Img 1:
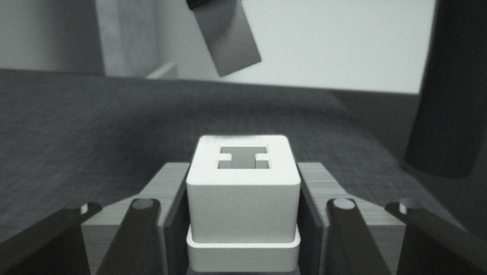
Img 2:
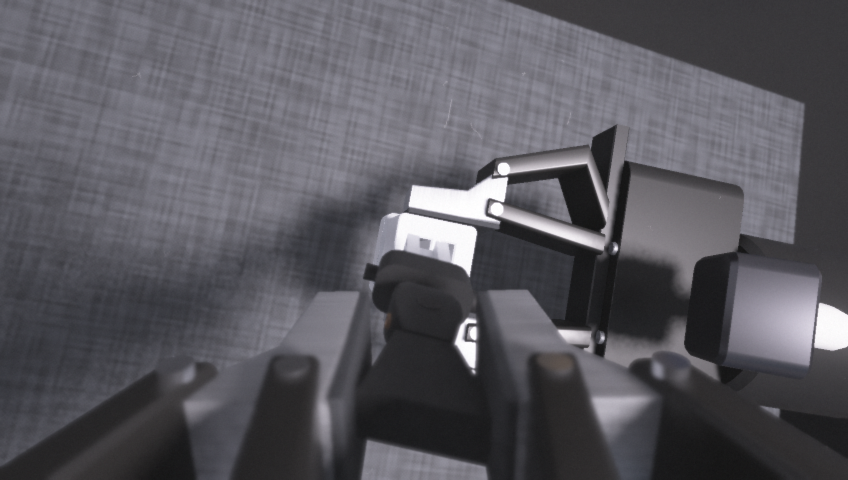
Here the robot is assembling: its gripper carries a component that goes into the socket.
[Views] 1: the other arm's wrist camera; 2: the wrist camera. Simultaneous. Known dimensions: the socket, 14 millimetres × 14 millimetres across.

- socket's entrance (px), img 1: [243, 155]
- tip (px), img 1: [242, 69]
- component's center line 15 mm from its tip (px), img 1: [222, 16]
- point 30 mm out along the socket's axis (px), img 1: [243, 47]
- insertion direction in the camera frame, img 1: [0.00, 0.91, 0.42]
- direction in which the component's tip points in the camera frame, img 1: [0.36, 0.90, 0.22]
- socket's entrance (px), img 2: [432, 260]
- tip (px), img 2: [422, 256]
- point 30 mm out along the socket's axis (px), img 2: [461, 261]
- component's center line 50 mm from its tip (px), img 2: [423, 337]
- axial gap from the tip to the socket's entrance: 22.8 mm
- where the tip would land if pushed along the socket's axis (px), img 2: [405, 256]
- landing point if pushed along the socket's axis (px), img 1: [242, 140]
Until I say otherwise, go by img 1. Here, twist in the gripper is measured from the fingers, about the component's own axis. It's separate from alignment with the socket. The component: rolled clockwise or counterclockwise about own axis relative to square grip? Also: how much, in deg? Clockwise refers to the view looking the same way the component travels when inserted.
clockwise, 16°
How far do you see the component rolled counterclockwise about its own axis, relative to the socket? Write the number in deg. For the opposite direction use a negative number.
-3
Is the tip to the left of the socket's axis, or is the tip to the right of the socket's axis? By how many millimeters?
left, 0.2 mm
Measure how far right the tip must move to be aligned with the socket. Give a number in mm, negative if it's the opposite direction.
+0.2
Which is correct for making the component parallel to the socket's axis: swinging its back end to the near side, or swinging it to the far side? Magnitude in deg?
near side, 11°
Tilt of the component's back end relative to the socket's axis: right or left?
left
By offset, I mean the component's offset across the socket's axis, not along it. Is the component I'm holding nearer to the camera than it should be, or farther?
It's farther than it should be.
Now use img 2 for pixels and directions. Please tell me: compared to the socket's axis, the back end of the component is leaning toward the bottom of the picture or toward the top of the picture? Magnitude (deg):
down, 19°
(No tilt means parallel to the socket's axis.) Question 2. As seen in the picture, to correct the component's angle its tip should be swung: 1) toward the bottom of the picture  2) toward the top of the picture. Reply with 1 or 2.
1
